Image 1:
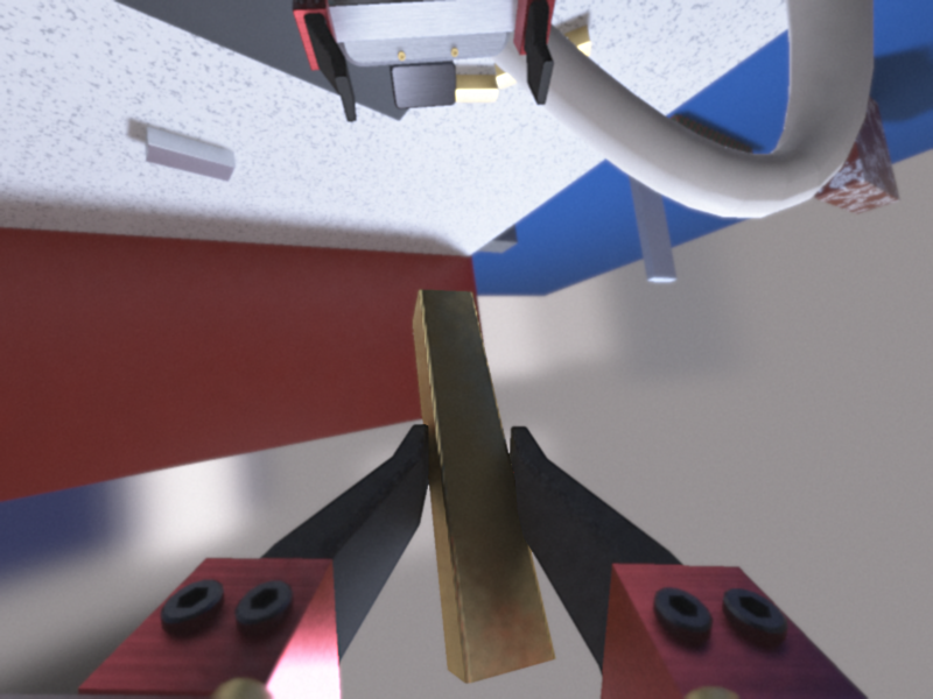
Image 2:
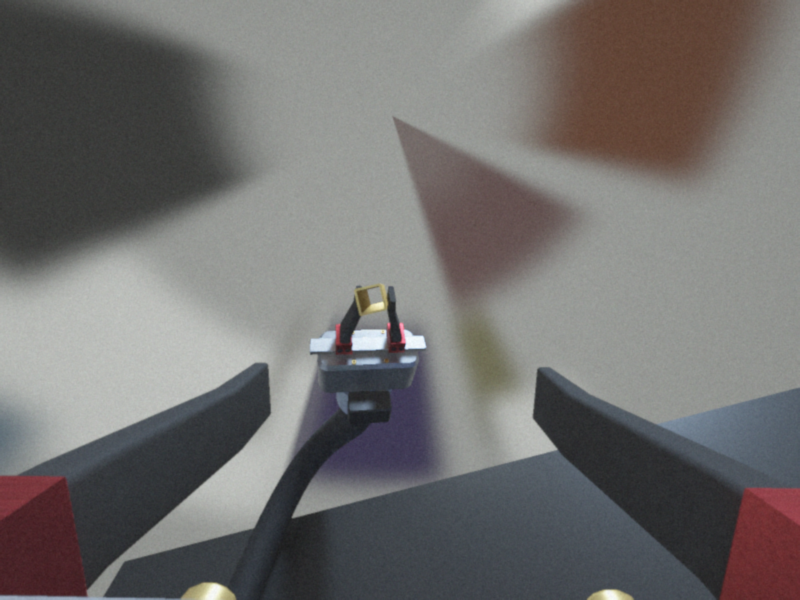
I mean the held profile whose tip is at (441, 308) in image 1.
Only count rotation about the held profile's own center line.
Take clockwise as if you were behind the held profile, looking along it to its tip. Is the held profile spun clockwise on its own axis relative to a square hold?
yes
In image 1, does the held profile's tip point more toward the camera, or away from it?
away
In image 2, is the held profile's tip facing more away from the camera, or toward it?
toward
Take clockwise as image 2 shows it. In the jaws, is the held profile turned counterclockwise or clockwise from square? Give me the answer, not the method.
counterclockwise
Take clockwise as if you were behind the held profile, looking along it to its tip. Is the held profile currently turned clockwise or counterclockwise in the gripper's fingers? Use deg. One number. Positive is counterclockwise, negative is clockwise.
-14
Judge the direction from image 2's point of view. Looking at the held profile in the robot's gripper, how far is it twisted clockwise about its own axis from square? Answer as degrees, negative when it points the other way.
-14
